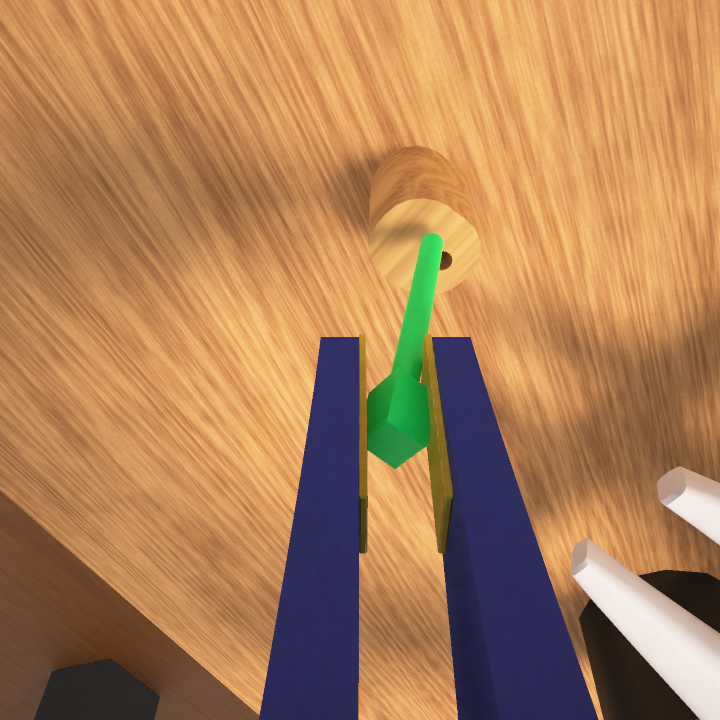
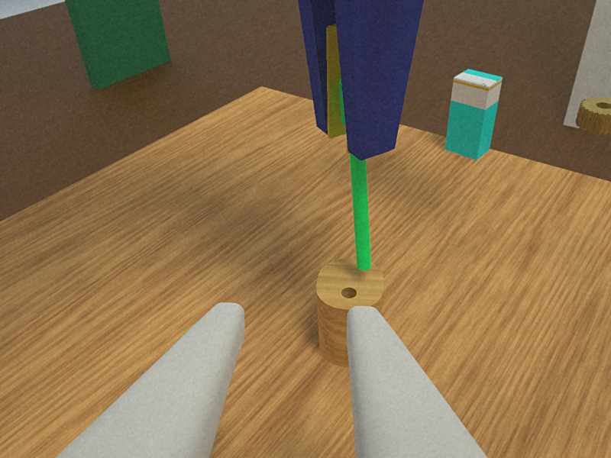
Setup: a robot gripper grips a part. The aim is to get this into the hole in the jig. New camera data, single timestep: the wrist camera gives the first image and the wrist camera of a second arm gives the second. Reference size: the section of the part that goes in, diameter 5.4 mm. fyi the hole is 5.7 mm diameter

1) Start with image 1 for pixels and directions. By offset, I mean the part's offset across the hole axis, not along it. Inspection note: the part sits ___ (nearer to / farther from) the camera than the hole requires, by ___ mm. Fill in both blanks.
Nearer to, 9.1 mm

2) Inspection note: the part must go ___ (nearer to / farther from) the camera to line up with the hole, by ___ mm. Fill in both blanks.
Farther from, 9.1 mm

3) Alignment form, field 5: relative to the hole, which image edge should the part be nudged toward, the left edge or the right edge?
Right edge

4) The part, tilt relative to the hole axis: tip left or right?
Right

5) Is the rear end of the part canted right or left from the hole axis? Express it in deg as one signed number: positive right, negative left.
-8.5

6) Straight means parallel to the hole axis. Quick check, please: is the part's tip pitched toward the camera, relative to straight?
No
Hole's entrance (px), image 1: (441, 260)
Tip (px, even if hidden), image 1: (432, 242)
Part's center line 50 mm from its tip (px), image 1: (406, 370)
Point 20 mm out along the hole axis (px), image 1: (447, 305)
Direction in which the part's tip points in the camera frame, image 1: [0.18, -0.60, 0.78]
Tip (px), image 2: (364, 267)
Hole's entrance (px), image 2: (349, 292)
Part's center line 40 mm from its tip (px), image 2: (358, 167)
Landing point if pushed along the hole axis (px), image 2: (363, 279)
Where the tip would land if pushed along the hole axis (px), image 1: (431, 230)

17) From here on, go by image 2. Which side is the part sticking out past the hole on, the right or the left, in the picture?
right

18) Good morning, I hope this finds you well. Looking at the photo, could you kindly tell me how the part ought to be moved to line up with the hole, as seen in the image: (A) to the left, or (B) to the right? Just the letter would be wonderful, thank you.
A

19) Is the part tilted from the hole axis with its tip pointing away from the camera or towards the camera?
Towards

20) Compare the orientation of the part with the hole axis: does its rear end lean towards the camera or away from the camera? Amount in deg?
Away, 8.4°

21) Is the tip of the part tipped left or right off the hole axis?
Right

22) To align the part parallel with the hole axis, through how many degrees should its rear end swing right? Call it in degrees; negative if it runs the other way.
3.7
